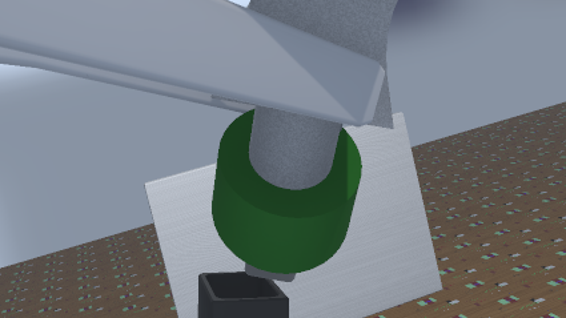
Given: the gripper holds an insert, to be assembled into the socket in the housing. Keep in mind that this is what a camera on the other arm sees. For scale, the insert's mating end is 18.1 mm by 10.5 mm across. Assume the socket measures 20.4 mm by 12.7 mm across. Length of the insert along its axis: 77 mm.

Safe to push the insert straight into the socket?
No. Swing the insert's rear end 7 deg left and 28 deg away from the camera, pivoting on its leading end. Turn it 16 deg counterclockwise, as seen from its rear end. Shift the insert 6.7 mm left and 1.5 mm toward the camera. Then guide it straight in.
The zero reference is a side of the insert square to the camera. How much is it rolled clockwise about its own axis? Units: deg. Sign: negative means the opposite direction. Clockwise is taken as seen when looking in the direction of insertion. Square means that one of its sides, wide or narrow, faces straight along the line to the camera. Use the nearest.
-2
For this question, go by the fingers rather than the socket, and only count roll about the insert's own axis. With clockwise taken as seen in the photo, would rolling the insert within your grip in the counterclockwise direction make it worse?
No
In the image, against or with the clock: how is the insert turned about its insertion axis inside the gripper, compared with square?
with the clock
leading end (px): (272, 251)
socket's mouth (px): (240, 284)
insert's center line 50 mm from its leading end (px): (312, 39)
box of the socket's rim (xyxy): [205, 272, 281, 299]
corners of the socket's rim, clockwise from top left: (205, 274), (260, 272), (281, 296), (218, 299)
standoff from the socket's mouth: 6.8 mm
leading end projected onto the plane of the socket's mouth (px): (272, 283)
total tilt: 29 deg
